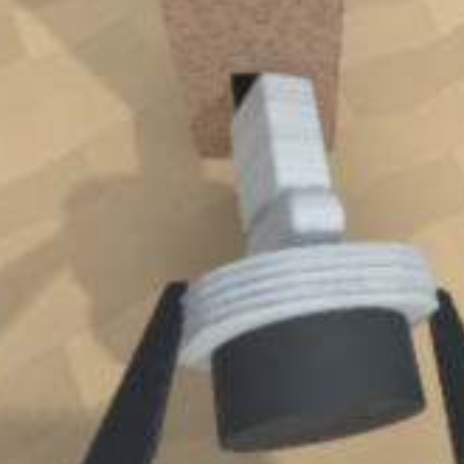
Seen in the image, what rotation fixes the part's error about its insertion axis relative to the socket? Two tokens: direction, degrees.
anticlockwise 20
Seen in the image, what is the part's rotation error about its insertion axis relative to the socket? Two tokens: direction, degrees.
clockwise 20
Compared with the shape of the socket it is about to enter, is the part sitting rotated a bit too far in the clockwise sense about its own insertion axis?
Yes
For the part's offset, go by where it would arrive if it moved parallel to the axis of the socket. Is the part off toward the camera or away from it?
toward
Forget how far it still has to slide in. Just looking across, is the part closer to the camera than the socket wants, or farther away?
closer
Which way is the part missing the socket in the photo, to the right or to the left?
It's missing it to the right.
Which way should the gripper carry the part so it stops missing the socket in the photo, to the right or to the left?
It should carry it to the left.
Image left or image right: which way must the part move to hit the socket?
Image left
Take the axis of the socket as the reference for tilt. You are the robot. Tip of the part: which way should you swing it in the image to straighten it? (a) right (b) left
a
